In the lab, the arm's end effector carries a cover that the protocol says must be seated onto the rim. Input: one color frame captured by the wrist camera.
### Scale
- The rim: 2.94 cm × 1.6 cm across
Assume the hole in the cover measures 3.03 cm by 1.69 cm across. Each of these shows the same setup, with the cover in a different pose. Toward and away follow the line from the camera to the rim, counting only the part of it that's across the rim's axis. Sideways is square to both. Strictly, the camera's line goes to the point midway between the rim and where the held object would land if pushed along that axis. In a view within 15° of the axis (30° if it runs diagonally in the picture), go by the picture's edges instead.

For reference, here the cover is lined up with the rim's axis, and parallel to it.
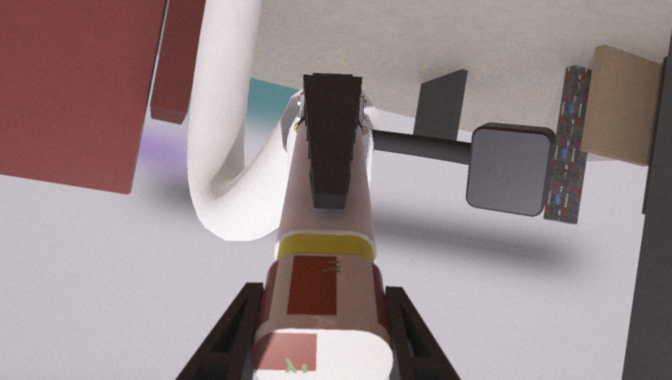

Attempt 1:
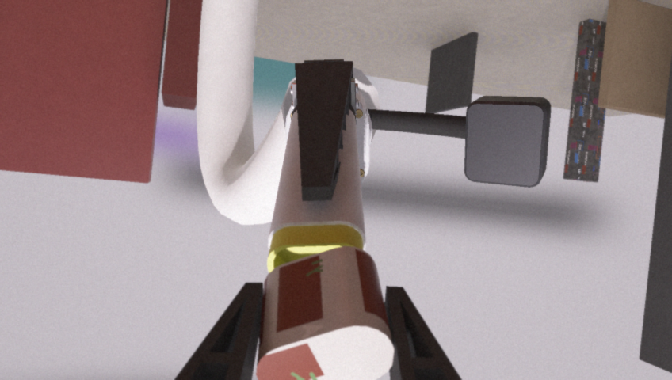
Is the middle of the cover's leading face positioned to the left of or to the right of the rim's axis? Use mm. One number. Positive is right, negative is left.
1.6

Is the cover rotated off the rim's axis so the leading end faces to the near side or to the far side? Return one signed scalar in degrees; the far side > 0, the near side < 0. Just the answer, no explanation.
0

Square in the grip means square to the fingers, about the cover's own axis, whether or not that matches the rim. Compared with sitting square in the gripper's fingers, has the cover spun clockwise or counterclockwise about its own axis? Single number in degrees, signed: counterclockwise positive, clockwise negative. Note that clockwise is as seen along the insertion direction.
21

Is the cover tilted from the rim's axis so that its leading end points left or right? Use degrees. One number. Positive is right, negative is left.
-4

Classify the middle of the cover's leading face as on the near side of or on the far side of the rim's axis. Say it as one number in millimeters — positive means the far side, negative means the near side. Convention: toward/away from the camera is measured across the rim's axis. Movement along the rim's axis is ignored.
-2.7

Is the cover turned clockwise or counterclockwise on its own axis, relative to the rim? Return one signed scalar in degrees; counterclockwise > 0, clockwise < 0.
17

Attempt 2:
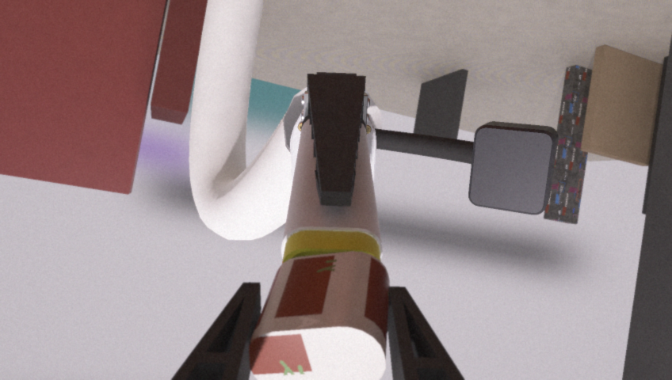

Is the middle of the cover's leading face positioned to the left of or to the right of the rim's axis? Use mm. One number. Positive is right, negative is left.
0.1

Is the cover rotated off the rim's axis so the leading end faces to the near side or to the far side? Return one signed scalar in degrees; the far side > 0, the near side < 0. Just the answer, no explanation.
0

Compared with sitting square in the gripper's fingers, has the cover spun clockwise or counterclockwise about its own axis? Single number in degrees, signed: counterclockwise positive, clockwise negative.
14

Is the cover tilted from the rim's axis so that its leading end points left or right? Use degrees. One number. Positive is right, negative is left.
7

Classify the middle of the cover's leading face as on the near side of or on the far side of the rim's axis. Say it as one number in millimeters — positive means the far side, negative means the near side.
0.0

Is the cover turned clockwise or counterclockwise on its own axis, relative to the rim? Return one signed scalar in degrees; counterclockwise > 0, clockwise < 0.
14

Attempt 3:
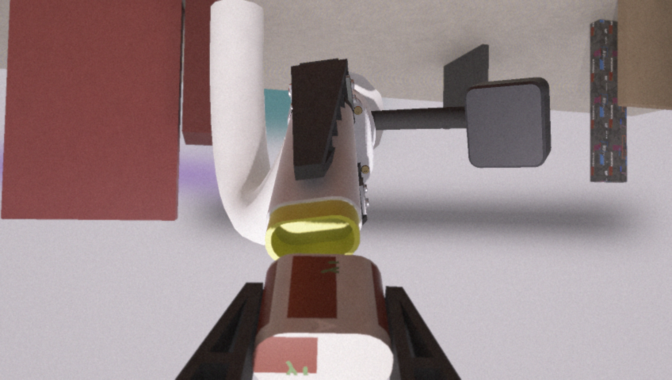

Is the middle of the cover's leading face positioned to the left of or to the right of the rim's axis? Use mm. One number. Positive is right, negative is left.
4.0

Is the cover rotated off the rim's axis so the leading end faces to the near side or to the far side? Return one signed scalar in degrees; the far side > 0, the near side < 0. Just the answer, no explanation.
-2

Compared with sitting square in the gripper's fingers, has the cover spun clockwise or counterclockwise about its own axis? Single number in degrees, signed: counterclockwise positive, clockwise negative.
0

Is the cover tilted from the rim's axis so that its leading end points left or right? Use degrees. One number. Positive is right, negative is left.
-1

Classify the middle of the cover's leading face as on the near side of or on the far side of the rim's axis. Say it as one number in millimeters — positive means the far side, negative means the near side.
3.3

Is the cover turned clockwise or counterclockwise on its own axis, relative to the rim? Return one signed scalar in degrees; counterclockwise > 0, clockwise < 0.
-10

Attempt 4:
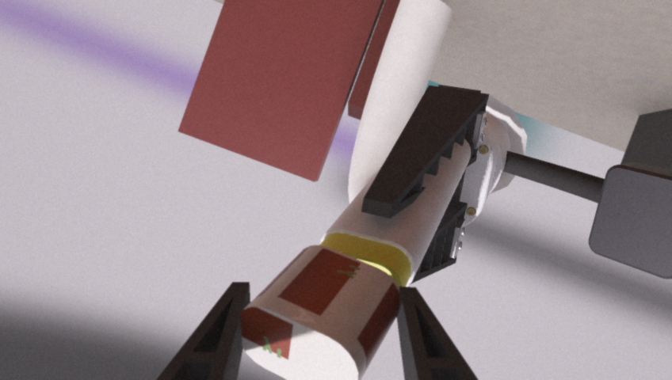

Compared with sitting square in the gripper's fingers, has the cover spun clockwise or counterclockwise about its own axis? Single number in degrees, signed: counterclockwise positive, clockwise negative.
-7

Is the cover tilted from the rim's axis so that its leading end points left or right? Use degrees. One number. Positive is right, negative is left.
3

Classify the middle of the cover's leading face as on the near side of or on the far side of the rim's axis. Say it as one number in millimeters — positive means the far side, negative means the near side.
-1.9

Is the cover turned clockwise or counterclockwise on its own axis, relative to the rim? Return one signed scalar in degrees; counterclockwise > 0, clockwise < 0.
-6

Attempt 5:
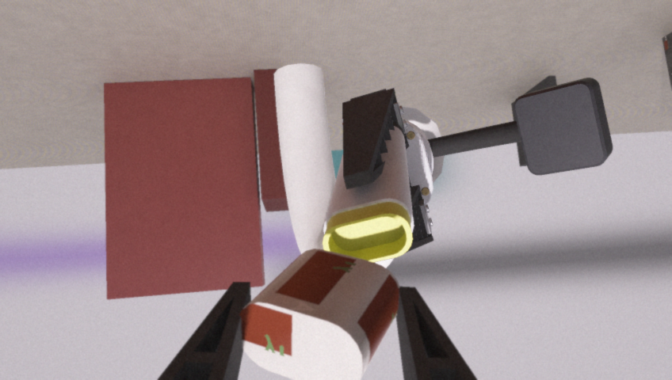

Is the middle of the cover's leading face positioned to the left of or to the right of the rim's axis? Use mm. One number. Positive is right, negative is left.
-4.9

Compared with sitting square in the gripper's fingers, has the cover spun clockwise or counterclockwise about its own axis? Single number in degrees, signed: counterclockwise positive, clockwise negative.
0

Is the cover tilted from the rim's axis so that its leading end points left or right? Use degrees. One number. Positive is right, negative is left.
18

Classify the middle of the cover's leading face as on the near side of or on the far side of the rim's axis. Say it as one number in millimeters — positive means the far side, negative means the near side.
1.9

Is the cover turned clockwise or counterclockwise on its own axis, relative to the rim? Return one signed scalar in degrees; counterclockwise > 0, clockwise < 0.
-20

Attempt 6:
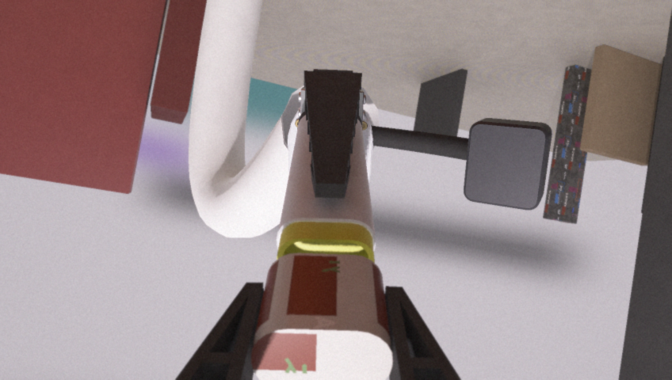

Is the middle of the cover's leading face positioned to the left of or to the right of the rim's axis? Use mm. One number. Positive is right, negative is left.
0.0

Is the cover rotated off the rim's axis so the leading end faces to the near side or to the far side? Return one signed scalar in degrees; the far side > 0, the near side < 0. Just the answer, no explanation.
0

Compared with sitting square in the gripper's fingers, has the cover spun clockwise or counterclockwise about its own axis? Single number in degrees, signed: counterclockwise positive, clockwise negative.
0

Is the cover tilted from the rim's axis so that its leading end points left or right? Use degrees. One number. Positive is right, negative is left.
0

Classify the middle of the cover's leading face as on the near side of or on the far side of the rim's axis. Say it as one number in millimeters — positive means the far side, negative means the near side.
0.4

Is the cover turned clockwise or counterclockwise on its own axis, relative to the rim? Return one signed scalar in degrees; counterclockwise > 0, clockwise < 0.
0

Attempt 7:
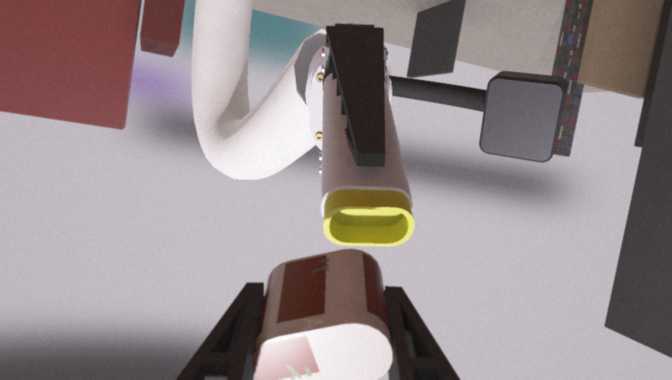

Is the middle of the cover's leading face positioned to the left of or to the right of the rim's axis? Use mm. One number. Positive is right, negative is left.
-14.2

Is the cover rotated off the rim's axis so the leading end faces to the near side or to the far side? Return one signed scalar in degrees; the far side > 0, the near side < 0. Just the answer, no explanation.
7

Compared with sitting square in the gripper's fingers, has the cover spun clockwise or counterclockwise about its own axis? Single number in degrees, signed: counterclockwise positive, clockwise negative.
16

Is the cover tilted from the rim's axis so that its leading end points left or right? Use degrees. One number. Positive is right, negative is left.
1

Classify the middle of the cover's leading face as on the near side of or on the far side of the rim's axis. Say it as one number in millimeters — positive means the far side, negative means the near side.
-1.0

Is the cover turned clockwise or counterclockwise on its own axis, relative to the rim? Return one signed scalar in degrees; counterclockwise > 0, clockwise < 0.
16
